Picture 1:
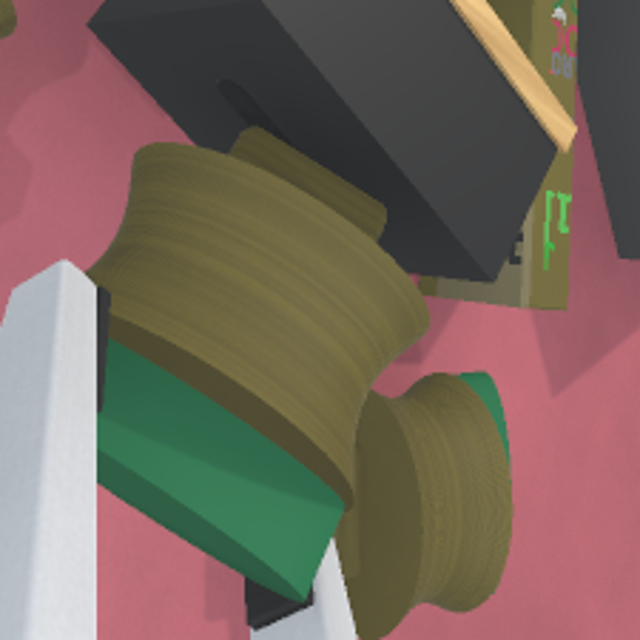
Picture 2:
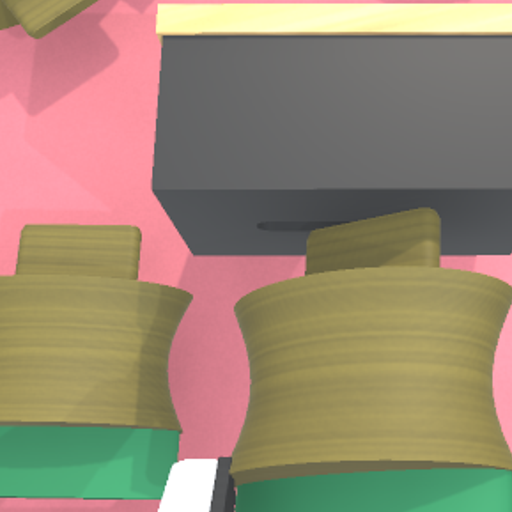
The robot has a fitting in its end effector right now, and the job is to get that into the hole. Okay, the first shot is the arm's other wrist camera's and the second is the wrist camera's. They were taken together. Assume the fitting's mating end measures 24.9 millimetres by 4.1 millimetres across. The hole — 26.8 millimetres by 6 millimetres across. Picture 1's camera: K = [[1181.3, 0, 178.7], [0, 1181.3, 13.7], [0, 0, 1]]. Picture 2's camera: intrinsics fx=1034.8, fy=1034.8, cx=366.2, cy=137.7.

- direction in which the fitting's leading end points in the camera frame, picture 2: [0.02, -0.90, 0.44]
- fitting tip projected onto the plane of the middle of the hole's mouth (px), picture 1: [319, 166]
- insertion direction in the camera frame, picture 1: [0.52, -0.71, 0.48]
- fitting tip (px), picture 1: [316, 170]
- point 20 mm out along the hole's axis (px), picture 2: [334, 345]
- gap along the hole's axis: 0.8 mm
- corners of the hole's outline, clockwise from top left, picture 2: [255, 221], [414, 221], [412, 230], [259, 231]
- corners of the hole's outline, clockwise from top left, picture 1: [209, 81], [235, 79], [337, 196], [310, 195]
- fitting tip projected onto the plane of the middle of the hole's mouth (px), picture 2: [371, 218]
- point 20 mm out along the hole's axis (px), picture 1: [207, 247]
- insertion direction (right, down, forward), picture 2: [0.00, -0.94, 0.35]

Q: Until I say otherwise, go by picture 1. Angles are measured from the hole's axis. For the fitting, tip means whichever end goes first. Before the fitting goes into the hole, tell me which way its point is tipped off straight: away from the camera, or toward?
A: Away

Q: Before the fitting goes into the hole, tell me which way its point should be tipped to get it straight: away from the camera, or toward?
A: Toward

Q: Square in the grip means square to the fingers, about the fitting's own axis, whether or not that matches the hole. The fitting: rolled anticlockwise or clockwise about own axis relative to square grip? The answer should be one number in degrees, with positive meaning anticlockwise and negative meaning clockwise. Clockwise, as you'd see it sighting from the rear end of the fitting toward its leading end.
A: 31.8
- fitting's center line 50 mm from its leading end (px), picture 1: [153, 473]
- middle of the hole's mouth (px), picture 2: [335, 226]
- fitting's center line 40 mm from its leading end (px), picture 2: [365, 476]

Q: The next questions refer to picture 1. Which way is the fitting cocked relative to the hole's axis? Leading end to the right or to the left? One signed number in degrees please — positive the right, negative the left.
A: -2.0

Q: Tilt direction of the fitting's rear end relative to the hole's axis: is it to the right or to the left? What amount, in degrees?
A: right, 2.0°

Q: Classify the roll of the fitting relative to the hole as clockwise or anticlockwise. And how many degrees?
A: anticlockwise, 31.9°

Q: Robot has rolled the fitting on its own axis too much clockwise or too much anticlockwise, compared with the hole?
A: anticlockwise
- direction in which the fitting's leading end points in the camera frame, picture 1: [0.47, -0.68, 0.56]
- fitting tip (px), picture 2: [371, 223]
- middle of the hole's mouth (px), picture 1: [274, 139]
